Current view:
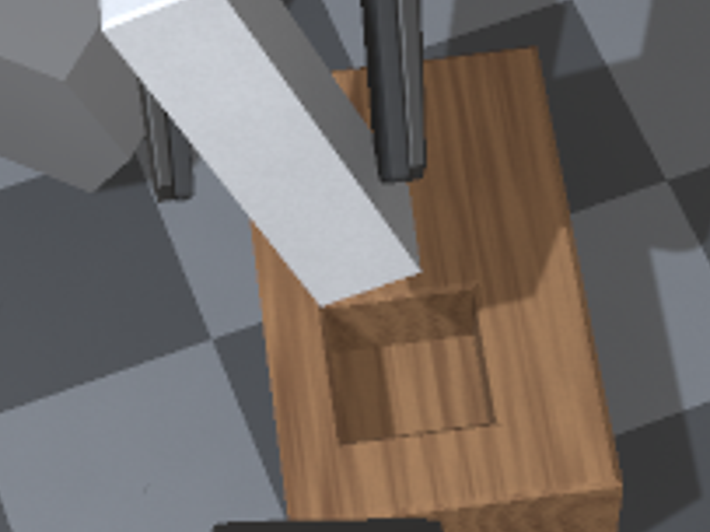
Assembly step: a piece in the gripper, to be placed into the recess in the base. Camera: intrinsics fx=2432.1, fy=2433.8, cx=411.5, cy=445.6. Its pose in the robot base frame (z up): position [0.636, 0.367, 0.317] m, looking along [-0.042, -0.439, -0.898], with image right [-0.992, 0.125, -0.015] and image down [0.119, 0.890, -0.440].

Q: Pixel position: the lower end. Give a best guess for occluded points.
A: (366, 248)
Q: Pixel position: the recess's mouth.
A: (409, 361)
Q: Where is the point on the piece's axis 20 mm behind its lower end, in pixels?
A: (302, 161)
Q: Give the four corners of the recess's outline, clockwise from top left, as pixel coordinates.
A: (324, 305), (473, 286), (496, 419), (343, 439)
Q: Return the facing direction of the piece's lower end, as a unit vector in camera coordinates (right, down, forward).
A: [0.38, 0.47, 0.80]
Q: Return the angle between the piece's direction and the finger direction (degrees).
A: 55
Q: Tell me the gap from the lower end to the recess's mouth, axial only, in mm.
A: 23
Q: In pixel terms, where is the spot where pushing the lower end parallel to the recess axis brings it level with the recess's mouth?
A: (372, 333)
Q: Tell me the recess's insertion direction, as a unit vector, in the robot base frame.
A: [0.00, 0.00, -1.00]
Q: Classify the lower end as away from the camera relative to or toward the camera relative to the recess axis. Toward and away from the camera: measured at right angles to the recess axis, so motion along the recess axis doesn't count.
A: Away
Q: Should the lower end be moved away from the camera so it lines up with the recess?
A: No
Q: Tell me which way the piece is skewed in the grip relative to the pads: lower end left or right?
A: Right
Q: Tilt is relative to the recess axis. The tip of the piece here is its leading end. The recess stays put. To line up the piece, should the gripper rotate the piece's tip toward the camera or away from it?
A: Rotate the tip 6° away from the camera.
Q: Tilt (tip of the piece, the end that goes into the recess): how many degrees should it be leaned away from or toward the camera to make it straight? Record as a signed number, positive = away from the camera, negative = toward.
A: 6°
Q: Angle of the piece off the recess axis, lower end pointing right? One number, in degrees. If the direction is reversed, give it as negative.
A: 21
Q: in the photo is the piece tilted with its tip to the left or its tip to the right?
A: right
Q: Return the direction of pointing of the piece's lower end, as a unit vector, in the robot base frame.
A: [-0.36, 0.12, -0.93]
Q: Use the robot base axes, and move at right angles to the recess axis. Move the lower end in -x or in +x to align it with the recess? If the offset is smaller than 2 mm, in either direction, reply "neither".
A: -x
